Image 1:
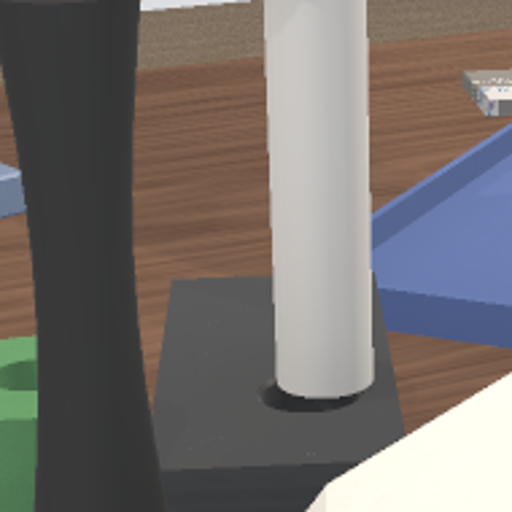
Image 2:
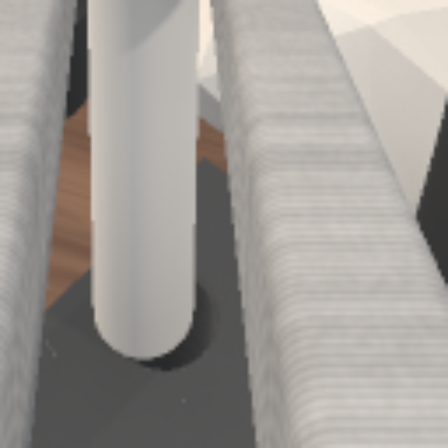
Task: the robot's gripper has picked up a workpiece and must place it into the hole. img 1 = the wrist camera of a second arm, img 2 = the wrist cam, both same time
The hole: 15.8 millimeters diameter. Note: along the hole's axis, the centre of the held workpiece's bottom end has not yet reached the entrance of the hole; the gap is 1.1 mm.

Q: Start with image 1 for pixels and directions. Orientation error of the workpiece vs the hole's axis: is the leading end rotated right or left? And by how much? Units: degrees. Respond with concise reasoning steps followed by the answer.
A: Leading end at [325, 379]
50 mm back along its center line: [317, 74]
If it were straight, that would be at [317, 74]
The difference has a component of 0.0 px right
At about 6.58 px/mm, that's 0.0 / 6.58 = 0.0 mm
Its top leans asin(0.0 / 50) = 0° that way
Final answer: 0°

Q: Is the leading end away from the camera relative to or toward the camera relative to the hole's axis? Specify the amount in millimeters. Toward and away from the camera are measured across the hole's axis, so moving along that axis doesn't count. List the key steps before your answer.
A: Image 1: leading end at [325, 379], hole at [310, 391]
Image 2: leading end at [143, 306], hole at [164, 313]
Let g be the gap along the axis, d the offset away from image 1's camera, and s the offset to the right in image 1
s ≈ 2.5 mm
In image 1 it looks 1.9 mm out along the axis: 0.92 g + 0.39 d = 1.9
In image 2 it looks 0.7 mm out along the axis: 0.61 g - 0.59 d + 0.53 s = 0.7
Solving: g = 1.1 mm, d = 2.2 mm
Final answer: away, 2.2 mm

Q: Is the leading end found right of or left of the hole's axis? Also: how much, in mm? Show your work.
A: Leading end at [325, 379], hole at [310, 391]
Gap along the axis ≈ 1.1 mm
Pushed straight in, it lands at [325, 385]
Its miss has a component of 15.3 px right
Scale that way ≈ 6.24 px/mm
Offset = 15.3 / 6.24 = 2.5 mm
Final answer: right, 2.5 mm

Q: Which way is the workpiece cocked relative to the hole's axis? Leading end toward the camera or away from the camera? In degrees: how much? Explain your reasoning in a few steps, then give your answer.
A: If it were straight, the workpiece would be seen about 68° from end-on
It's seen about 68° from end-on
Its top leans 68 - 68 = 0°
Final answer: 0°
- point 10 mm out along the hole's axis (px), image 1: [308, 332]
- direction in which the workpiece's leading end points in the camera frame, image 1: [0.01, 0.95, 0.31]
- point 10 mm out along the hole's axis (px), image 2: [164, 263]
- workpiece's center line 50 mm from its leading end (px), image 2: [143, 34]
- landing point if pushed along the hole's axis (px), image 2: [143, 312]

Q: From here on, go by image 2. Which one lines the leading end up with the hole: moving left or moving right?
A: right

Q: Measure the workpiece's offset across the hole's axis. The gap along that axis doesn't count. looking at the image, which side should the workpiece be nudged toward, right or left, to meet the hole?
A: right
